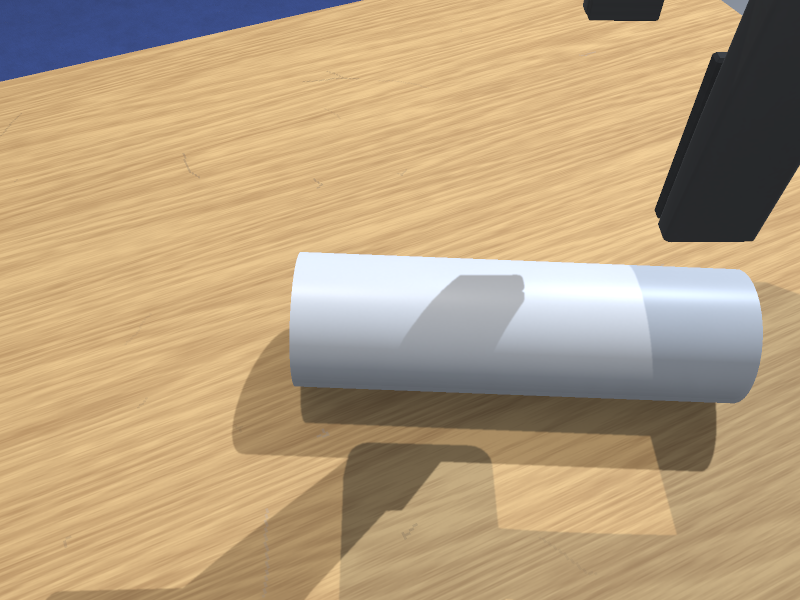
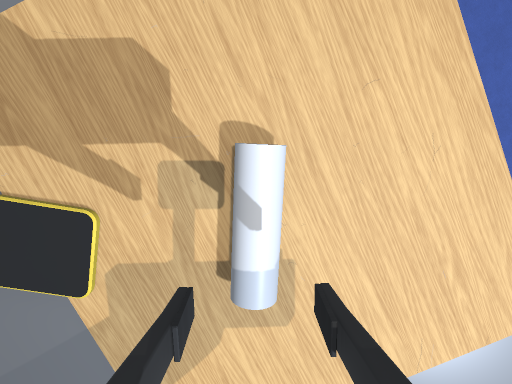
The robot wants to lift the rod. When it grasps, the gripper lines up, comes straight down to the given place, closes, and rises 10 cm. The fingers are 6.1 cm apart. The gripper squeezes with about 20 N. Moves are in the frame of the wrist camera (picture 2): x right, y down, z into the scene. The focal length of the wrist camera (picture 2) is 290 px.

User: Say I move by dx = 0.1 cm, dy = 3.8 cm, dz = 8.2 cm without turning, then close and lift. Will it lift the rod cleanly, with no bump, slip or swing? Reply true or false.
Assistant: false

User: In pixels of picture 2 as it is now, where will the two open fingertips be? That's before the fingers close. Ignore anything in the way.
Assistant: (217, 309) and (294, 307)

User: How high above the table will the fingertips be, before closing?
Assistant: 2.0 cm
